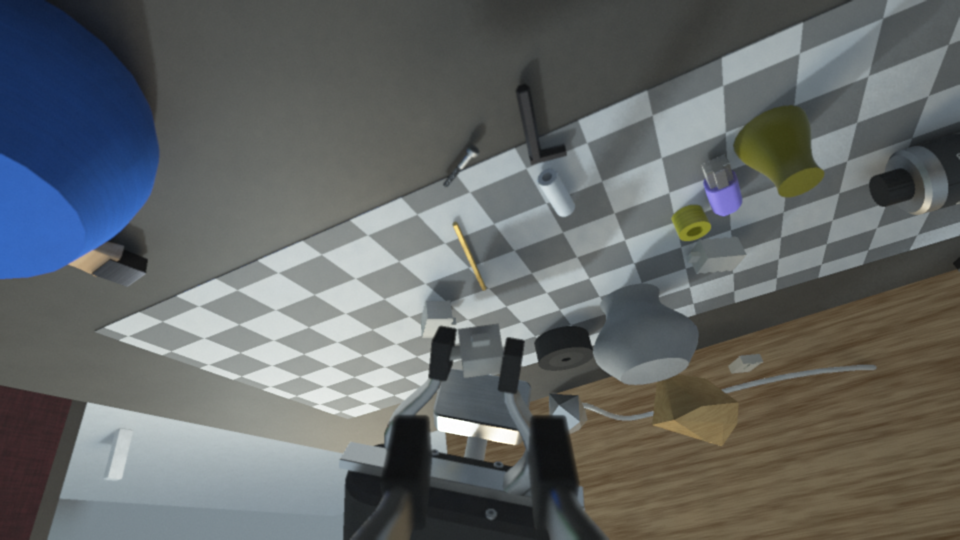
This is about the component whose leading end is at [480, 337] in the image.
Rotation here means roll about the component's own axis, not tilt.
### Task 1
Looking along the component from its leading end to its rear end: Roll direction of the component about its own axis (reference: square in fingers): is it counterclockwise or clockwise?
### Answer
Counterclockwise
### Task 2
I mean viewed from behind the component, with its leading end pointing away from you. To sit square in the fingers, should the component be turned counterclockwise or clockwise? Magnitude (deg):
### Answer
Counterclockwise, 18°
